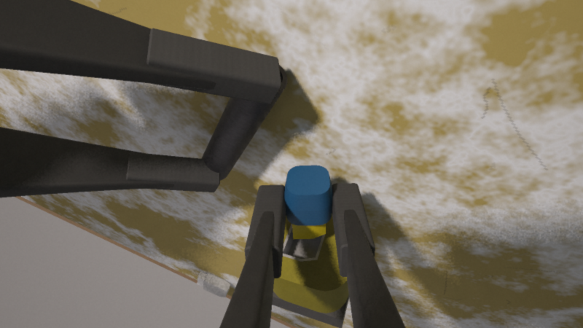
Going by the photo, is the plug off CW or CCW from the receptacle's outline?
It's off 19° CCW.
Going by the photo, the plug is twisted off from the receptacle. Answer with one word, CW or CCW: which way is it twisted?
CCW
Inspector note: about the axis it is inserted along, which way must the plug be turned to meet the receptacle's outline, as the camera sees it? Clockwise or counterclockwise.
clockwise
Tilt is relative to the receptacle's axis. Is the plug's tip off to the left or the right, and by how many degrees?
The left, 2°
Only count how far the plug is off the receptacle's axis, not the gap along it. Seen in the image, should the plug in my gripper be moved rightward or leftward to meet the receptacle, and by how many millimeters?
Leftward, 3.0 mm
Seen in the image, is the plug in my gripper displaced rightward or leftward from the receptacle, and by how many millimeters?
Rightward, 3.0 mm
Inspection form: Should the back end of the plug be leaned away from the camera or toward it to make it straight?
The back end should be leaned 9° toward the camera.
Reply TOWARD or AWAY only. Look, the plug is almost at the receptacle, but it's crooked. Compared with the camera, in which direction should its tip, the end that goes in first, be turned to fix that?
AWAY
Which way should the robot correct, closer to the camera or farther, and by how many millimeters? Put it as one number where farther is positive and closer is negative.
-4.0 mm
